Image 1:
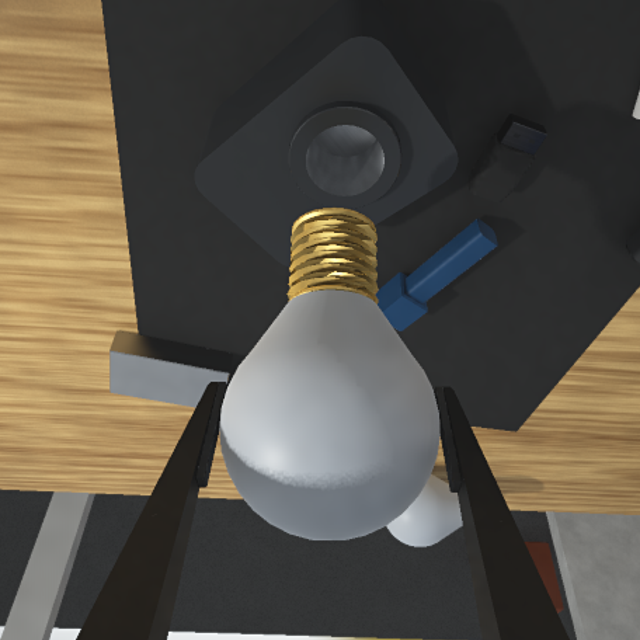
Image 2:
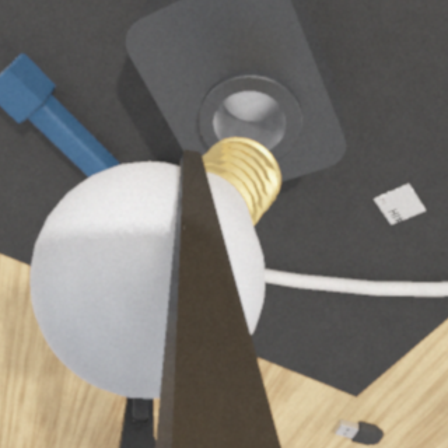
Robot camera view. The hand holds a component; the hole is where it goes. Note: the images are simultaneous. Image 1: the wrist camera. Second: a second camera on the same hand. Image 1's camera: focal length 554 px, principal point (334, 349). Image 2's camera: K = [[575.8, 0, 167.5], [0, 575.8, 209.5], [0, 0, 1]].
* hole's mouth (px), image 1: (345, 162)
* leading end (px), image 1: (334, 230)
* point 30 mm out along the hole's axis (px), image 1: (344, 216)
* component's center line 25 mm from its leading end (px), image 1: (332, 307)
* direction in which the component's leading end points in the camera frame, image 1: [0.02, -0.94, 0.34]
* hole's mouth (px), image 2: (249, 124)
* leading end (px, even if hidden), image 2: (244, 172)
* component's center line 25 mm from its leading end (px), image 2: (209, 210)
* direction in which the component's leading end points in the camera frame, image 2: [0.50, -0.48, 0.72]
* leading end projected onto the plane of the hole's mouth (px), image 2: (251, 116)
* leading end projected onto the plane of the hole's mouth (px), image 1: (335, 163)

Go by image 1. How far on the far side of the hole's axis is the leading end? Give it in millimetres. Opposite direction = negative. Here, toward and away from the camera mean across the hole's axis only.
0.2

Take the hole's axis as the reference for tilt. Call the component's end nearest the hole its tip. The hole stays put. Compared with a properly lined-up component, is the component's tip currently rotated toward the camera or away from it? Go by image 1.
The tip is rotated 20° toward the camera.

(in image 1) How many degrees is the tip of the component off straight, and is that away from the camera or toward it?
20°, toward the camera

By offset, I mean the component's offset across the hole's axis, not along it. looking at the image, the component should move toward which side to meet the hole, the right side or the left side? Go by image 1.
the right side

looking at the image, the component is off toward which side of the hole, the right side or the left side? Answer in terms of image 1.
the left side

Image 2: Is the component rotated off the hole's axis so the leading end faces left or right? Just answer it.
right

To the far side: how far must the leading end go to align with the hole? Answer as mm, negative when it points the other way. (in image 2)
3.2

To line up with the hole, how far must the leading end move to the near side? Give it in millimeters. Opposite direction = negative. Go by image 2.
-3.2
